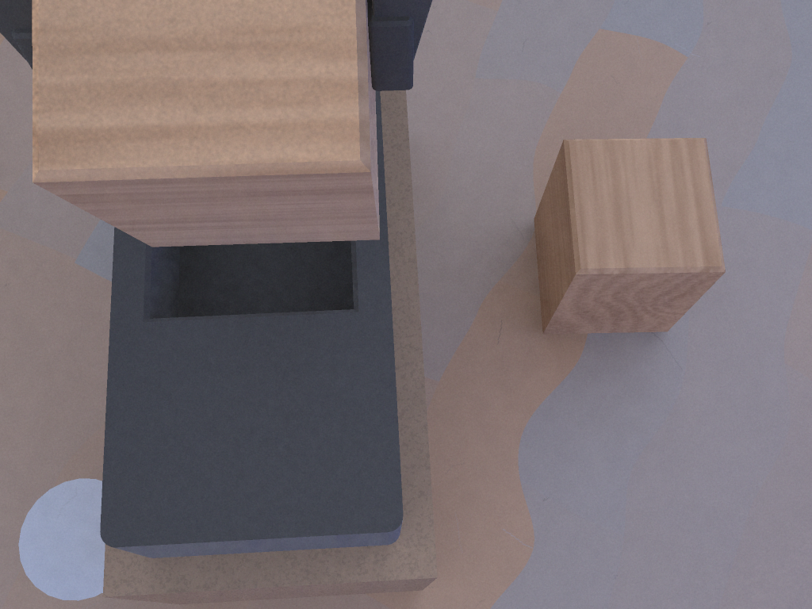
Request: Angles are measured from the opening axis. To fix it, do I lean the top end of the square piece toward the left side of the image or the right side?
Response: Right side
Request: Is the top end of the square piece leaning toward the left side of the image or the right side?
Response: Left side
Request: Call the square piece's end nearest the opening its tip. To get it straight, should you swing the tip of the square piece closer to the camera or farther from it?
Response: closer
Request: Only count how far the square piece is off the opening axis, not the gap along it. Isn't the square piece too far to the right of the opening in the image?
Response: Yes
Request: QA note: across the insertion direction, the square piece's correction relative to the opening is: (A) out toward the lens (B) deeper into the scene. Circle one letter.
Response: A
